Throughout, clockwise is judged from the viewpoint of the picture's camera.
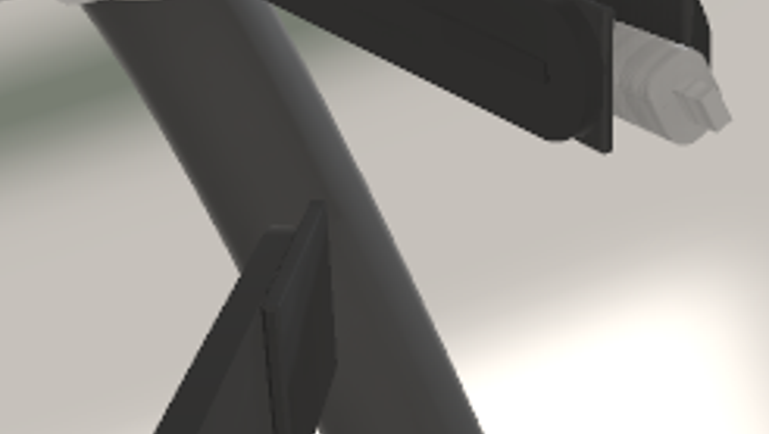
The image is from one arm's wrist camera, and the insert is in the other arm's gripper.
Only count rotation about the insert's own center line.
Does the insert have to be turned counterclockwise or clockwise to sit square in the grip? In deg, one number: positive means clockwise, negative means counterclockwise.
28
